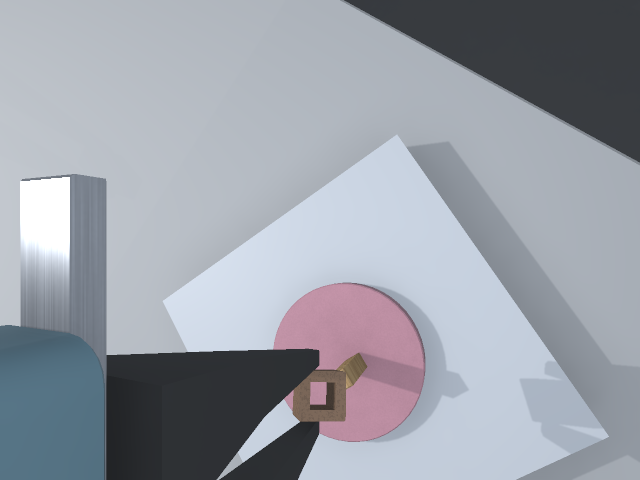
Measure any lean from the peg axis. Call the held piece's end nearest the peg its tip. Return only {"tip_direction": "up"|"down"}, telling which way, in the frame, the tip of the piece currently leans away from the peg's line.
{"tip_direction": "down"}
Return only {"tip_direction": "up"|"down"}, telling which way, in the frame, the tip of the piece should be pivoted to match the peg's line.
{"tip_direction": "up"}
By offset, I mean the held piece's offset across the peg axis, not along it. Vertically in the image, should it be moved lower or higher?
Lower
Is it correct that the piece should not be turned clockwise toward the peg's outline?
Yes
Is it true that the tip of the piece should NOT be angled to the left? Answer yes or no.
yes
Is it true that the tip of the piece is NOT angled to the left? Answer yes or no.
no
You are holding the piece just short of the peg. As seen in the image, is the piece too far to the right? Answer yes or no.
No
